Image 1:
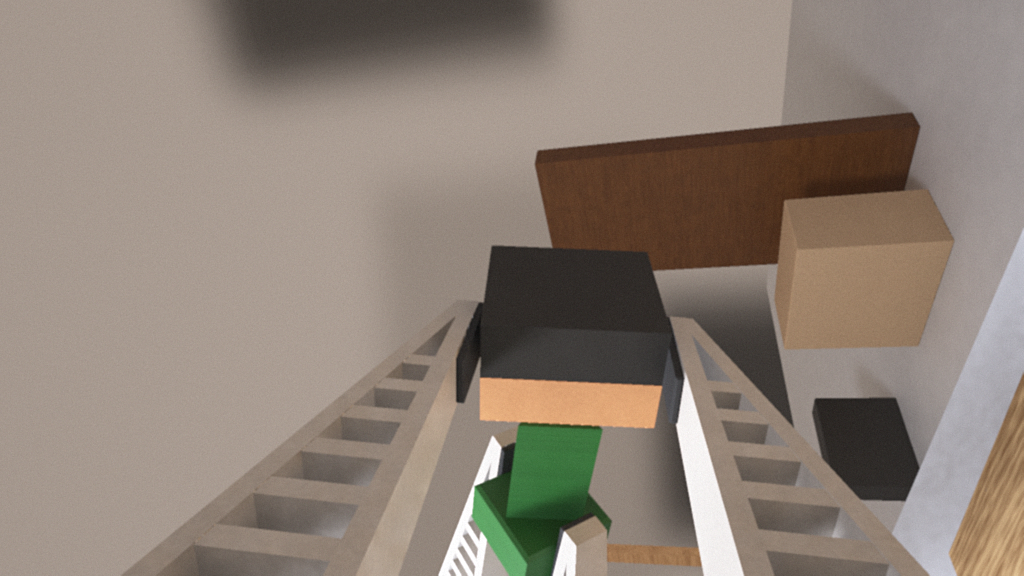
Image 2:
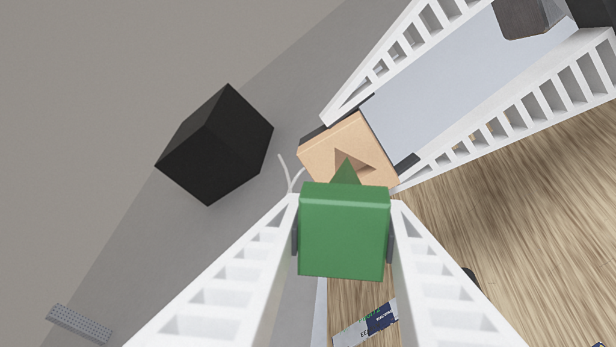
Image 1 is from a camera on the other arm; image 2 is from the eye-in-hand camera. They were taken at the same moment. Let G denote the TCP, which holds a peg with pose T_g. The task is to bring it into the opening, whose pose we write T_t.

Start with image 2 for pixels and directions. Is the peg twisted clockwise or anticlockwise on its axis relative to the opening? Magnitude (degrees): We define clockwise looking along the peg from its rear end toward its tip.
clockwise, 34°
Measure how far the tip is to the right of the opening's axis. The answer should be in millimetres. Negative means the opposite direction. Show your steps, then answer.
Tip at (345, 182), opening at (348, 169)
Gap along the axis ≈ 12.2 mm
Pushed straight in, it lands at (344, 171)
Its miss has a component of 4.6 px to the left
Scale that way ≈ 2.28 px/mm
Offset = 4.6 / 2.28 = 2.0 mm
Final answer: -2.0
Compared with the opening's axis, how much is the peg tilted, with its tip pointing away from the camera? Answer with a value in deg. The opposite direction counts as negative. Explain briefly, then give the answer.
Tip at (345, 182)
30 mm back along its center line: (343, 215)
If it were straight, that would be at (348, 218)
The difference has a component of 3.5 px nearer to the camera
At about 2.58 px/mm, that's 3.5 / 2.58 = 1.4 mm
Its rear end leans asin(1.4 / 30) = 3° that way, so its tip points further from the camera
Final answer: +3
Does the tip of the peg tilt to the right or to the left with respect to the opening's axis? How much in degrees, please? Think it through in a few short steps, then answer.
Tip at (345, 182)
30 mm back along its center line: (343, 215)
If it were straight, that would be at (348, 218)
The difference has a component of 4.7 px to the left
At about 2.95 px/mm, that's 4.7 / 2.95 = 1.6 mm
Its rear end leans asin(1.6 / 30) = 3° that way, so its tip points to the right
Final answer: right, 3°
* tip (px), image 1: (558, 410)
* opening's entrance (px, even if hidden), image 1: (564, 375)
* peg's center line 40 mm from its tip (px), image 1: (539, 517)
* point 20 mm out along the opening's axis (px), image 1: (558, 440)
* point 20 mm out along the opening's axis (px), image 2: (351, 189)
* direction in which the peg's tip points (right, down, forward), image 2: [0.11, -0.35, 0.93]
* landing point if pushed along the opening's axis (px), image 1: (562, 369)
